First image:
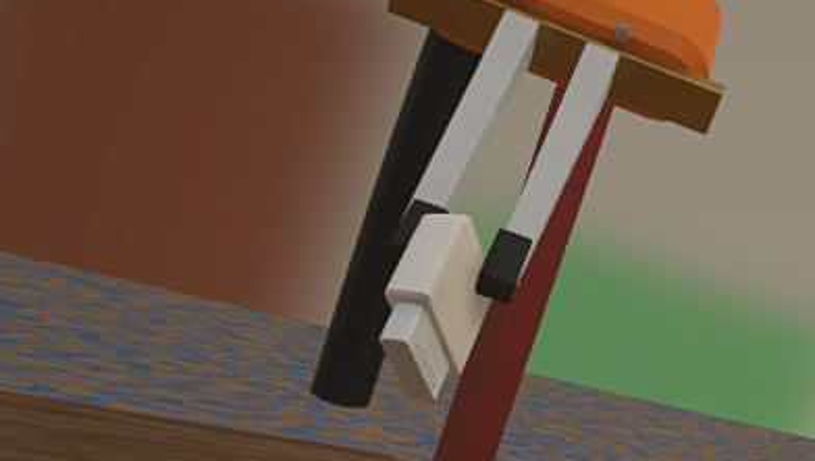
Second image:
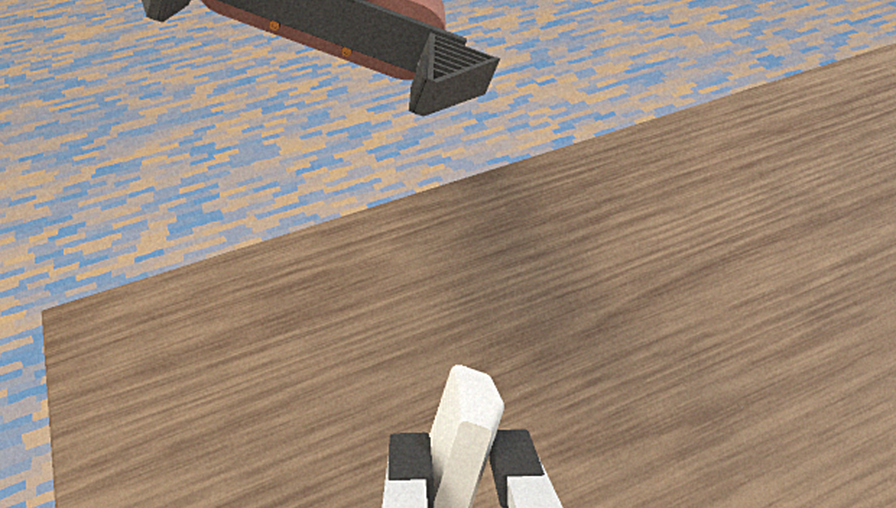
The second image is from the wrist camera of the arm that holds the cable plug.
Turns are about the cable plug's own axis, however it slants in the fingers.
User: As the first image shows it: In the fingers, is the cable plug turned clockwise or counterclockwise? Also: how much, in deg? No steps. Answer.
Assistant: 21° counterclockwise
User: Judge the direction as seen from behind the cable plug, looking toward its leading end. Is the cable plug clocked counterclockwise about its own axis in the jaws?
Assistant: No
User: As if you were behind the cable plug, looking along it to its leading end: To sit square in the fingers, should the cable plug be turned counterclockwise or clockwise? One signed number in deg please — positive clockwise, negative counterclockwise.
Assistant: -21
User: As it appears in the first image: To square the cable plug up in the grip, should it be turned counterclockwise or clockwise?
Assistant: Clockwise
